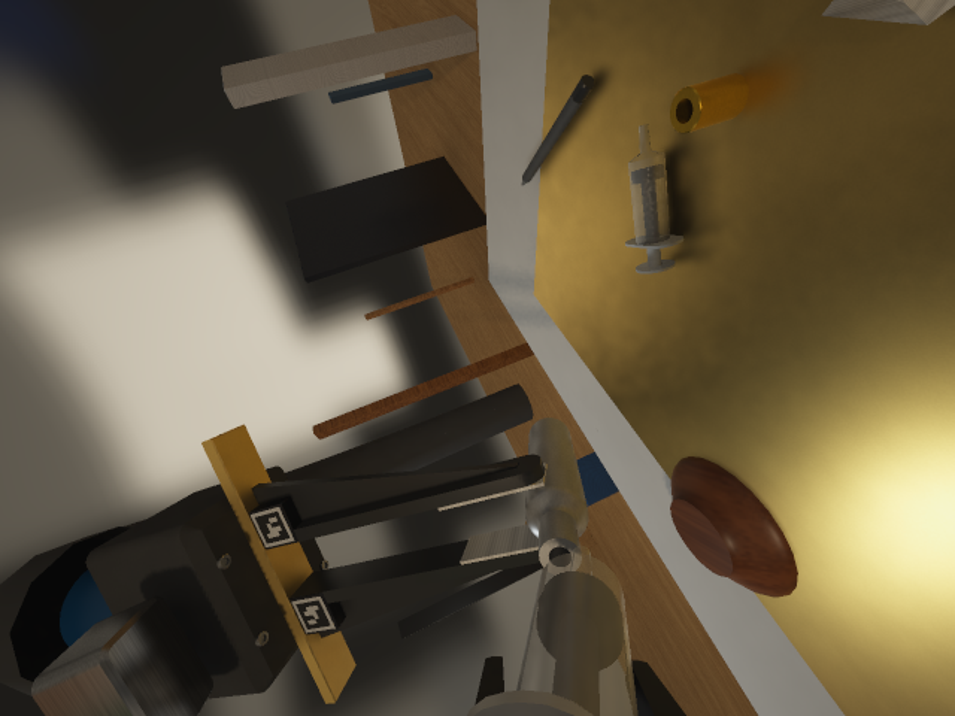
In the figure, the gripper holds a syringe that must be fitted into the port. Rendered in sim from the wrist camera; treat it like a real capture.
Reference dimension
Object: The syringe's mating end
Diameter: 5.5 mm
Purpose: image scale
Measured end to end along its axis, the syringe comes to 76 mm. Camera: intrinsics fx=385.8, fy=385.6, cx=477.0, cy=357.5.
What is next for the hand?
Swing the syringe's rear end 7 degrees right and 7 degrees farther from the camera, pivoting on its tip. Shift the syringe 5.8 mm left and 3.1 mm farther from the camera. Then slide it straight in.
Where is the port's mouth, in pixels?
(560, 557)
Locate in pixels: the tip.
(581, 553)
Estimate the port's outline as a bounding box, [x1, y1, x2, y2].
[548, 546, 571, 567]
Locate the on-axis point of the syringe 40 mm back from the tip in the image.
(575, 690)
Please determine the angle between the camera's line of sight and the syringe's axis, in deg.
30 degrees
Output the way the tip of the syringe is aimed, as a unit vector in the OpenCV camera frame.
[0.28, -0.06, 0.96]
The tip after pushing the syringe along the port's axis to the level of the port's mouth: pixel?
(580, 545)
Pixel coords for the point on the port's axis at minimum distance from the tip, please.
(560, 565)
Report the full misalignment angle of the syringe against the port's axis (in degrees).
10 degrees
